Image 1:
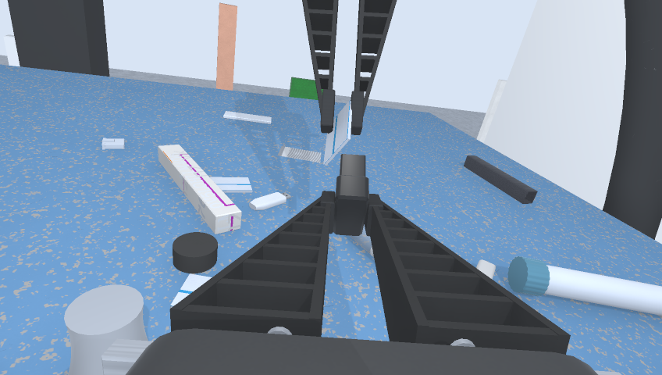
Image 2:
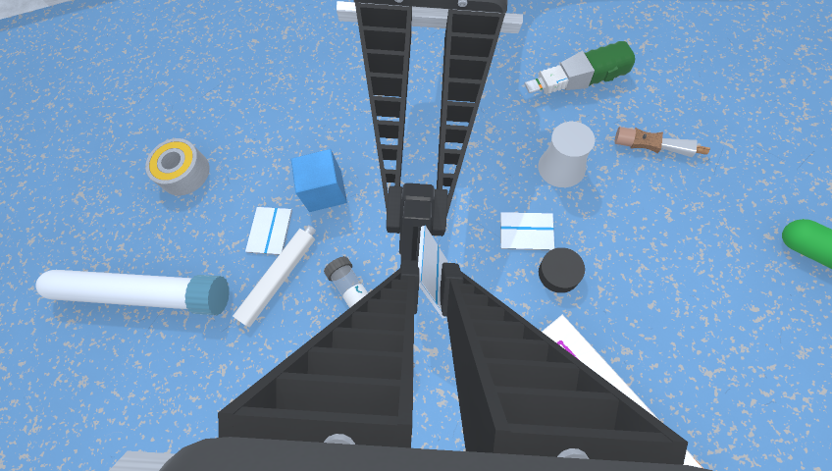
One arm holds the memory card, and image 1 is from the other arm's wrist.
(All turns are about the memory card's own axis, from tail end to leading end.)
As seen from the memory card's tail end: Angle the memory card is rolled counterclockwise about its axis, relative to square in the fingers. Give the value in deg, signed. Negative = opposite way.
29

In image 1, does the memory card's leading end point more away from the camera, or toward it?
toward

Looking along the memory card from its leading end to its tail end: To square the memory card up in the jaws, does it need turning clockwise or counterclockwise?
counterclockwise

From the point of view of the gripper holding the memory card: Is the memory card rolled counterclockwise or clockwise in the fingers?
counterclockwise
